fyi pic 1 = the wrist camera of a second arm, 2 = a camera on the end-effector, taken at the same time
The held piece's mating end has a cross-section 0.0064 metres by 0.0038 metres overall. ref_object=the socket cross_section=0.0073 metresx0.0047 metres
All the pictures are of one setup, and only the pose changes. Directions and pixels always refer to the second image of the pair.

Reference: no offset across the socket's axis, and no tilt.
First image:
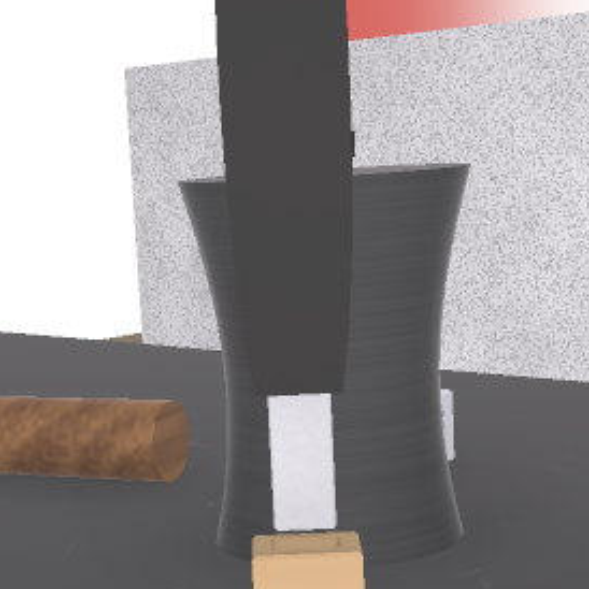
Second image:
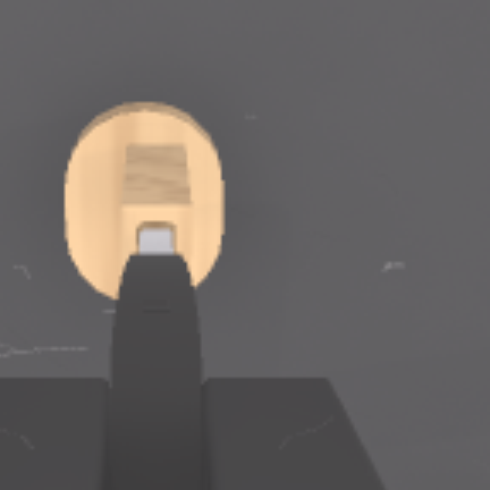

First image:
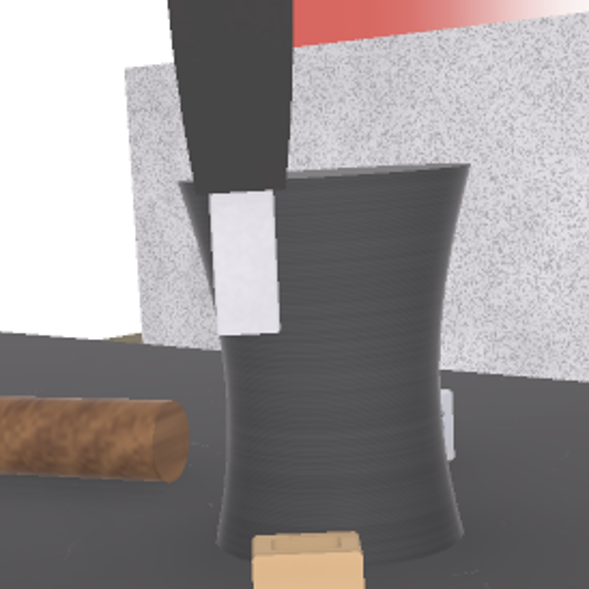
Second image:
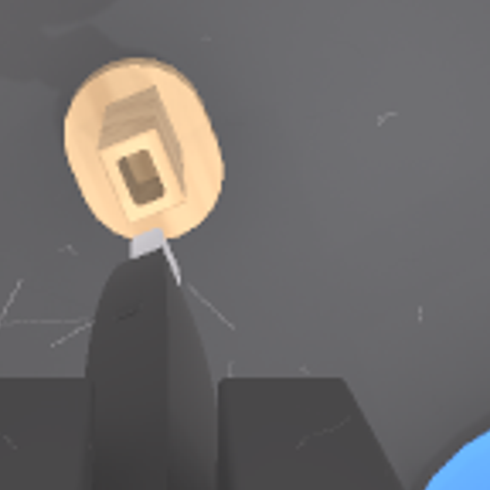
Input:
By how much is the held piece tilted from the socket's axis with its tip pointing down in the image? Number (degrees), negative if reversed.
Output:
0

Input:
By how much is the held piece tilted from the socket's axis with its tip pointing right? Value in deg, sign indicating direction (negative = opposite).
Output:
0

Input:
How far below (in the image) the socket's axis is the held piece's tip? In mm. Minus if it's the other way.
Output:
4.4

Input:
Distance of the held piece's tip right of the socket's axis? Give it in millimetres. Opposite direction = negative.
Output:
1.9

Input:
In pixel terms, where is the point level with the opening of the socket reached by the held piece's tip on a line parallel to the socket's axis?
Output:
(155, 208)

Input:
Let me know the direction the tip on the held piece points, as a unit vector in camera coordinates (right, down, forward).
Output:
[0.00, -0.28, 0.96]

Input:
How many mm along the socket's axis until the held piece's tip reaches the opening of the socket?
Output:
22.5 mm

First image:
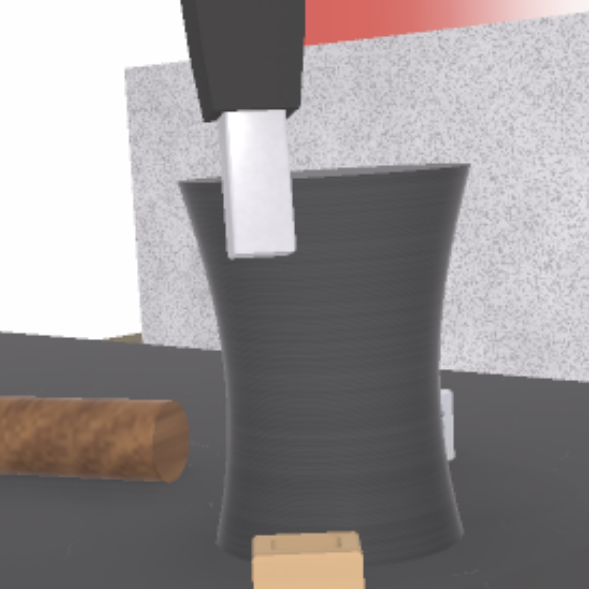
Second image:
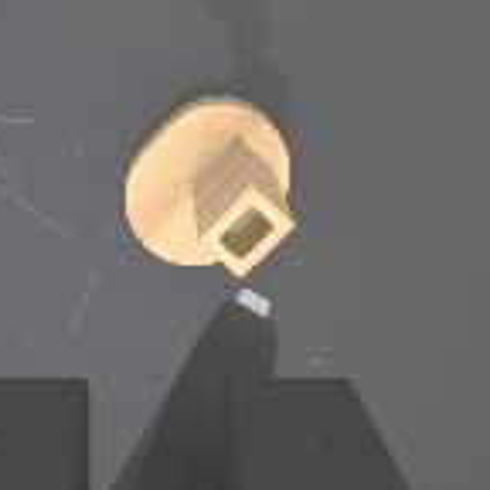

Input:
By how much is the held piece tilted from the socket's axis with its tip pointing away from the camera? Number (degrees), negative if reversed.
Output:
8

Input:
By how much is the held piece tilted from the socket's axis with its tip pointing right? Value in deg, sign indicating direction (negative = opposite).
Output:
7

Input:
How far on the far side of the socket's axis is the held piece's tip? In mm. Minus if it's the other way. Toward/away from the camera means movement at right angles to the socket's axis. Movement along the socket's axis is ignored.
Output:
1.7

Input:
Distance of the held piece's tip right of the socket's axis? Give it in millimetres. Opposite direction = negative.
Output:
-2.6

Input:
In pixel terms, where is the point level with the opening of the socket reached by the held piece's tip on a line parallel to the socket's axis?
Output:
(231, 248)

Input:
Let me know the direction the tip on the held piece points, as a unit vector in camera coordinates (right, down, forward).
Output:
[0.16, -0.17, 0.97]

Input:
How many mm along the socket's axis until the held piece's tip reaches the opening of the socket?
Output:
30.3 mm

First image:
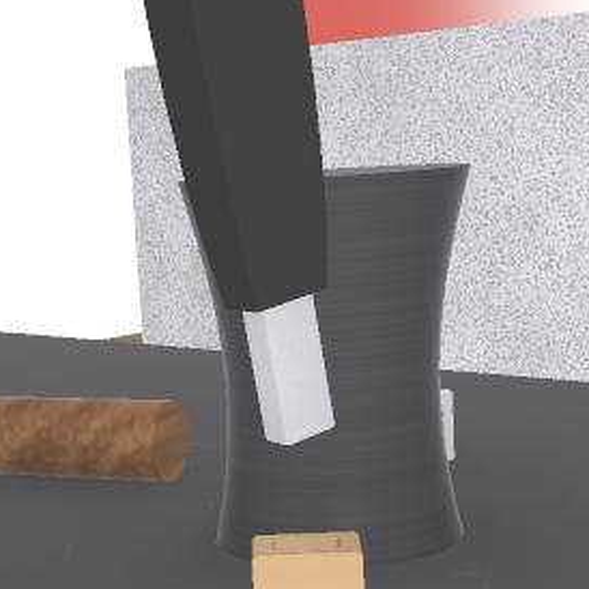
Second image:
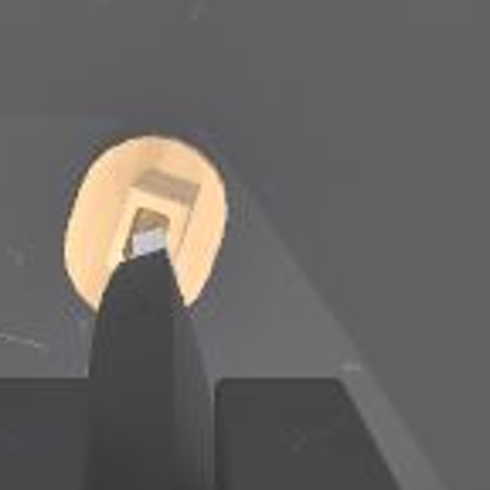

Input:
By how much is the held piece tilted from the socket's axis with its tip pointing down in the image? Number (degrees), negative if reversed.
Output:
-9

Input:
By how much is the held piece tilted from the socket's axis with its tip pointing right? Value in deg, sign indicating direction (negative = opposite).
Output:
-4

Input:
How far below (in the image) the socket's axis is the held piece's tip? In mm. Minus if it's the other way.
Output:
0.7

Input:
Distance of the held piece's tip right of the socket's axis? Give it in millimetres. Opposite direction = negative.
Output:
2.1

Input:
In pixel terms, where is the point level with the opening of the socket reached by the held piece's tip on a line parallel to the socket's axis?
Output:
(162, 242)

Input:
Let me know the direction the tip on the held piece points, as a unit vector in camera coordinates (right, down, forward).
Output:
[0.00, -0.28, 0.96]

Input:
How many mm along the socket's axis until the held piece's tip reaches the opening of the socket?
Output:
12.2 mm
